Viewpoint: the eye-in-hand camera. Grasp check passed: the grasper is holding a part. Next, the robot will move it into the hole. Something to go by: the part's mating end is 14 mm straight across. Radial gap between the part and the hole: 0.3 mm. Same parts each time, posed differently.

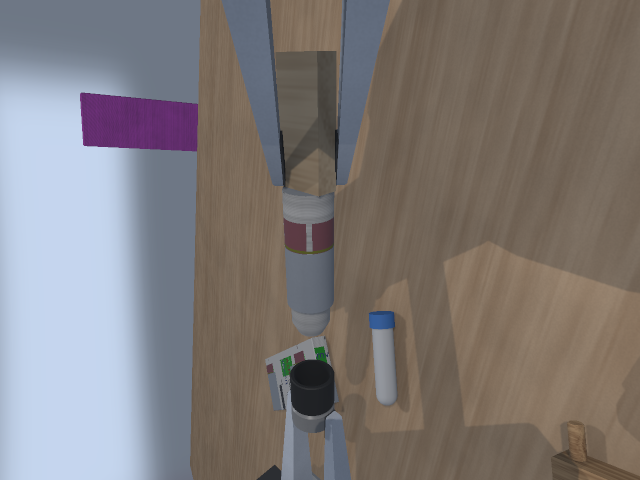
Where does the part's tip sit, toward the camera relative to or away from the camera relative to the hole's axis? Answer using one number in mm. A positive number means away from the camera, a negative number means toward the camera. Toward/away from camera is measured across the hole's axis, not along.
0.0
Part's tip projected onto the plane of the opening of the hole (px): (312, 373)
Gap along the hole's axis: 20.8 mm

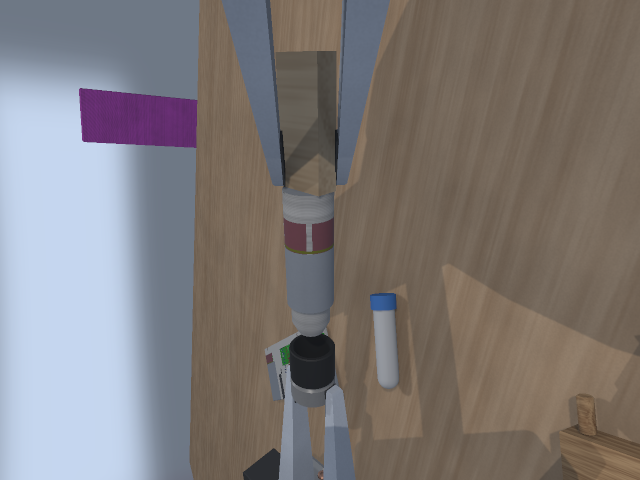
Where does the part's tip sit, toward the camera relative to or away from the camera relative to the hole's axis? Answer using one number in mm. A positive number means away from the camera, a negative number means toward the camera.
0.0
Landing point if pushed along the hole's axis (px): (311, 345)
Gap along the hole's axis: 7.5 mm

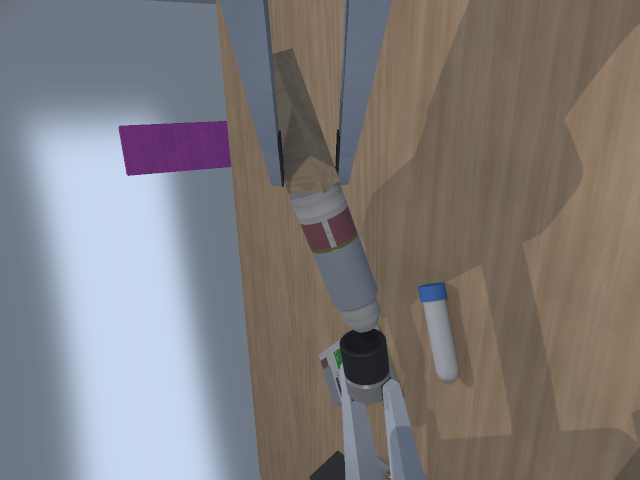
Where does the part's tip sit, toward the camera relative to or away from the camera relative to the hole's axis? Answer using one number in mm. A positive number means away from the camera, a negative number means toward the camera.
-0.5
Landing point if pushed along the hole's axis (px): (368, 340)
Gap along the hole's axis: 7.3 mm

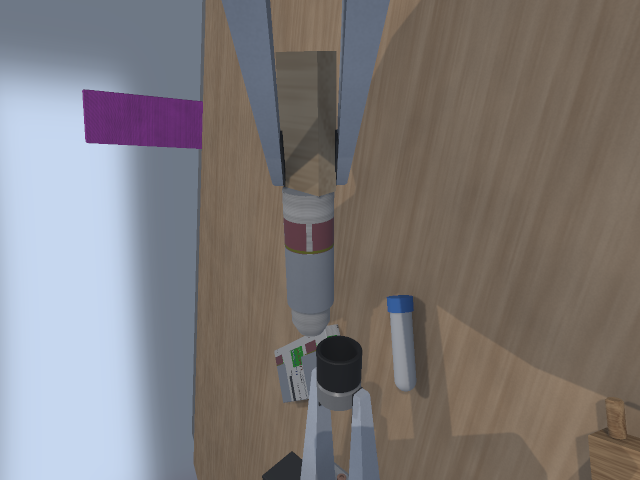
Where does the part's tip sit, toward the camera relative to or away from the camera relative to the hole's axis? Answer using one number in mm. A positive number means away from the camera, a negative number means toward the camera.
+1.0
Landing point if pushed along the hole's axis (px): (311, 347)
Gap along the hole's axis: 8.4 mm

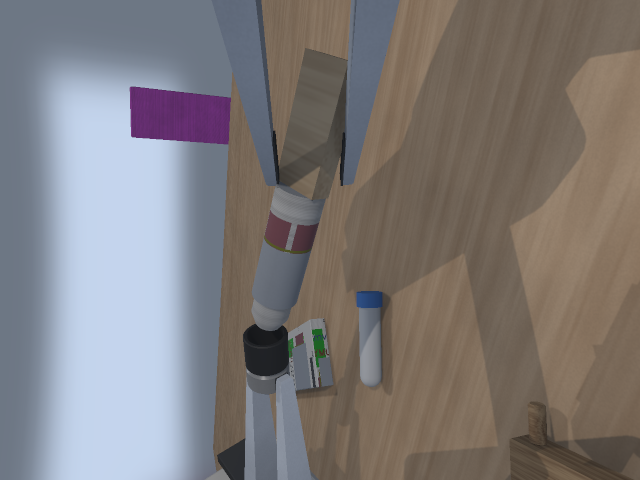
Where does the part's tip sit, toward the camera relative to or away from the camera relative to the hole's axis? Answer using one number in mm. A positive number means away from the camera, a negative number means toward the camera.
-4.0
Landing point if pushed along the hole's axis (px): (269, 339)
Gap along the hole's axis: 7.7 mm

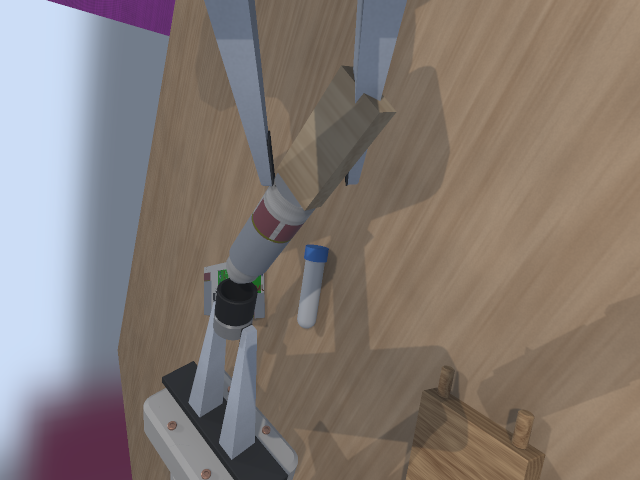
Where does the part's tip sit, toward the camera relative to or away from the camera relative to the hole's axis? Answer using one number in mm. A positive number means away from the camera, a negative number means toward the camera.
-3.8
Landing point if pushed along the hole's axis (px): (235, 295)
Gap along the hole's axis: 12.1 mm

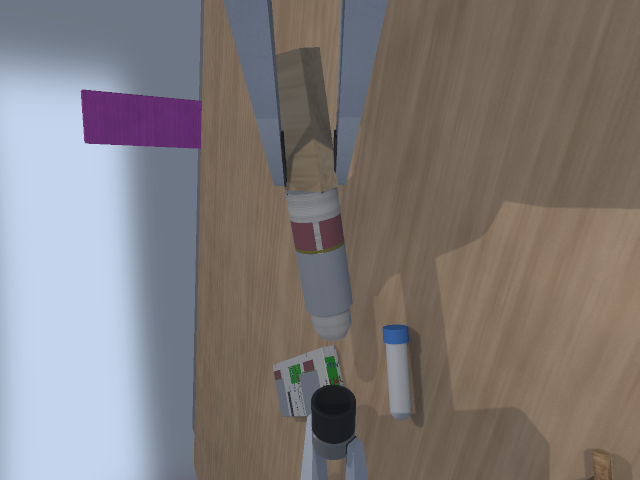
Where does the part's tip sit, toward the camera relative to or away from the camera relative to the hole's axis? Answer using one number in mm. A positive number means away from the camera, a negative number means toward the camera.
+1.7
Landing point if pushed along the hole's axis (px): (333, 396)
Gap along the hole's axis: 29.9 mm

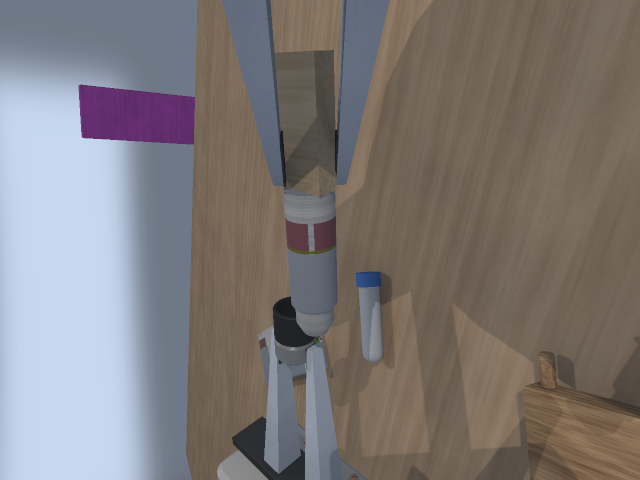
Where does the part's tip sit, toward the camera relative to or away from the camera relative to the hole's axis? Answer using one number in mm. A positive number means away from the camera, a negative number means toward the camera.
-16.1
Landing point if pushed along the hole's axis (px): (315, 329)
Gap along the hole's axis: 0.3 mm
